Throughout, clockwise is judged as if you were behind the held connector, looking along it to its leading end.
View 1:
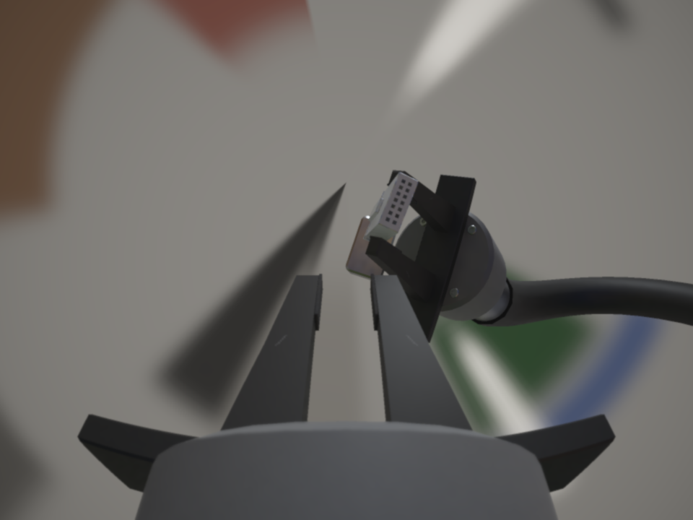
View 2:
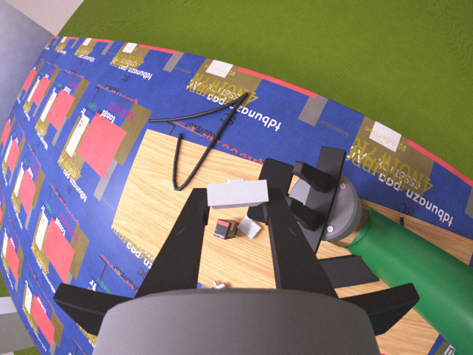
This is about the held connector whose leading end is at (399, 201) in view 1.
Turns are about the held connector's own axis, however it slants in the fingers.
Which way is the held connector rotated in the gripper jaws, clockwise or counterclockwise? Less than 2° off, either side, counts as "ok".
Counterclockwise
